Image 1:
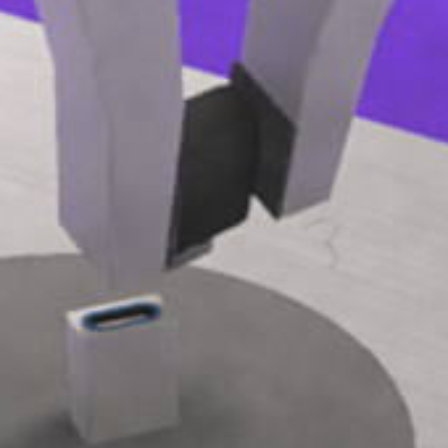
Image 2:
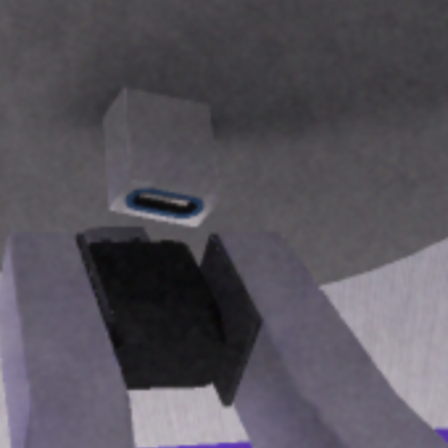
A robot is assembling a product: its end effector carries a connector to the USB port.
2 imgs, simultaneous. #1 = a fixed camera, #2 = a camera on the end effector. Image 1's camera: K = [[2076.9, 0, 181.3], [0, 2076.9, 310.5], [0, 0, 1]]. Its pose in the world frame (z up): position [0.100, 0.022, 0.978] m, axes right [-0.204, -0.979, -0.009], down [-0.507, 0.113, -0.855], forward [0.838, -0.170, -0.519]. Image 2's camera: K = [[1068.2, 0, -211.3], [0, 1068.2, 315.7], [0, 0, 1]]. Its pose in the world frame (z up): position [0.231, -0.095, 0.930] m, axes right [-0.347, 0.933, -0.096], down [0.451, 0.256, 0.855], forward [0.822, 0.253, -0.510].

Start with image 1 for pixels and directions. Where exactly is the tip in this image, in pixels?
[184, 257]

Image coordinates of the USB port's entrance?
[121, 316]

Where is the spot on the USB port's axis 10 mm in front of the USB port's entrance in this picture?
[119, 248]

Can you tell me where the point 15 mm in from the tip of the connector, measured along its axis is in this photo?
[195, 176]

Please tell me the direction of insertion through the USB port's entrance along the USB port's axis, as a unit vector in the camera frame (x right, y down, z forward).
[0.01, 0.85, 0.52]

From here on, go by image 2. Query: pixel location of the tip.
[113, 233]

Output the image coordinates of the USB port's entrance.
[164, 203]

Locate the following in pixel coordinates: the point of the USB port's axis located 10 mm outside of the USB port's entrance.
[171, 265]

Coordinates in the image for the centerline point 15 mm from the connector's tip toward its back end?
[142, 307]

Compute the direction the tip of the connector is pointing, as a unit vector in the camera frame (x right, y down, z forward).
[0.00, -0.64, 0.76]

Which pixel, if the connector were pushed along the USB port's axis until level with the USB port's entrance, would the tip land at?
[110, 187]

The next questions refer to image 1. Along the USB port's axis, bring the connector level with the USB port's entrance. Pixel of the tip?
[184, 307]

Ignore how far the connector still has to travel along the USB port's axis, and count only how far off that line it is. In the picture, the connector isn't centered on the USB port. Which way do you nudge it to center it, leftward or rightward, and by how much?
Leftward, 8.1 mm

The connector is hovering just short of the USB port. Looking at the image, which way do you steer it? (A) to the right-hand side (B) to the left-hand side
B

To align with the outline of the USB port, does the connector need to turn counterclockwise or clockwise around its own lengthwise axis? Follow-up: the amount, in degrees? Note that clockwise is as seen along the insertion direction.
14° clockwise

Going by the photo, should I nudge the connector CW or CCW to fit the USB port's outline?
Nudge it 14° CW.

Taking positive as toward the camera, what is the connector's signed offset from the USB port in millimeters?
-1.9 mm

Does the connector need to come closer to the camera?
Yes.

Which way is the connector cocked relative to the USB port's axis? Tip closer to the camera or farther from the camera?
Farther

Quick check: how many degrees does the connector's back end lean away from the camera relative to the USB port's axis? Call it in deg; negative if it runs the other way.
-19
